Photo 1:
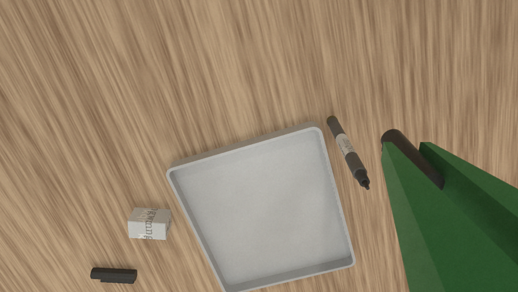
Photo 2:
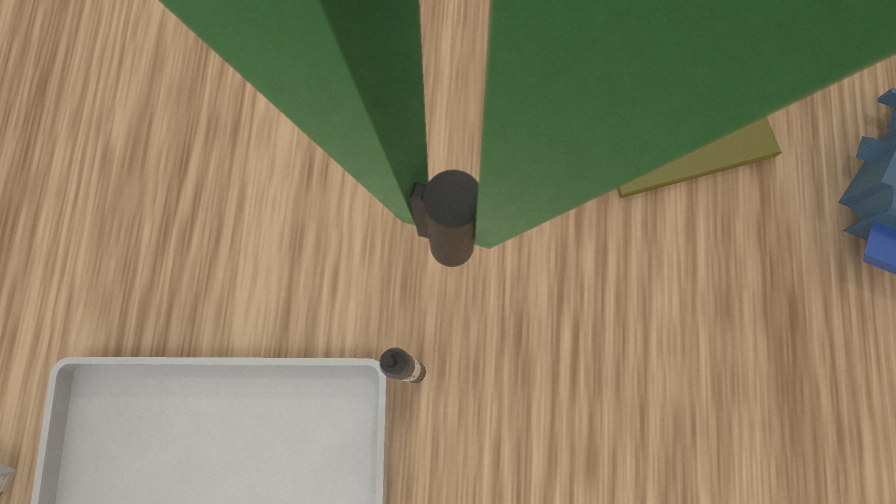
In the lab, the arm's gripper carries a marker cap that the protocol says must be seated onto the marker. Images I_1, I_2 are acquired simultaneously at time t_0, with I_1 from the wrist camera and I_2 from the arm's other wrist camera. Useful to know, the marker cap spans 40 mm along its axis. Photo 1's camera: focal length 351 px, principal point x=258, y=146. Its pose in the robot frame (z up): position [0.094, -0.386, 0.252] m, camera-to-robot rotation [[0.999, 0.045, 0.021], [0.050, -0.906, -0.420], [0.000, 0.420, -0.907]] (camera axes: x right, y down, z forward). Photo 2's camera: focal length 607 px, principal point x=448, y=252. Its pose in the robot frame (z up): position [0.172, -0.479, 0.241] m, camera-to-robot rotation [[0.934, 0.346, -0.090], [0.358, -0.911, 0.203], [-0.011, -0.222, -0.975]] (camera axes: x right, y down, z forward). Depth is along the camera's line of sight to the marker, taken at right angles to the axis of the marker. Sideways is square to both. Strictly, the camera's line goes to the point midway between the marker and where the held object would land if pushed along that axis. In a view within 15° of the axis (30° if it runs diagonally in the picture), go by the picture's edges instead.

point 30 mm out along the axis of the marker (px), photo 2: x=370, y=352
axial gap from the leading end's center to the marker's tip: 4 mm
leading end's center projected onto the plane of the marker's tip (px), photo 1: x=388, y=135
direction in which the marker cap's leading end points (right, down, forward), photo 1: [-0.02, -0.44, 0.90]
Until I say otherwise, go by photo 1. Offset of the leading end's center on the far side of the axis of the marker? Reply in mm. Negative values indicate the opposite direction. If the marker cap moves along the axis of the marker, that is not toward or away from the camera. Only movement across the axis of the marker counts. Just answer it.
-20
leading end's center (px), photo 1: x=391, y=138
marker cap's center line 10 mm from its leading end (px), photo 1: x=399, y=148
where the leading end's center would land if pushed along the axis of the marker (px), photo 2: x=452, y=249
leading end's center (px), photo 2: x=452, y=245
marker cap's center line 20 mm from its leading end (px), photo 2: x=452, y=225
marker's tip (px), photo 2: x=388, y=360
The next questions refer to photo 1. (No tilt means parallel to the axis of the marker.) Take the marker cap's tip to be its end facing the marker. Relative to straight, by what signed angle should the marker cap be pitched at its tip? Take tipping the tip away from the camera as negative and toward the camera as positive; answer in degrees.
-2°
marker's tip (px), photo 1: x=367, y=188
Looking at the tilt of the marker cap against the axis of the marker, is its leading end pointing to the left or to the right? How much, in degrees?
0°
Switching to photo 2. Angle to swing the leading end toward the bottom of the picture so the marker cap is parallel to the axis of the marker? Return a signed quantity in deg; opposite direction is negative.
2
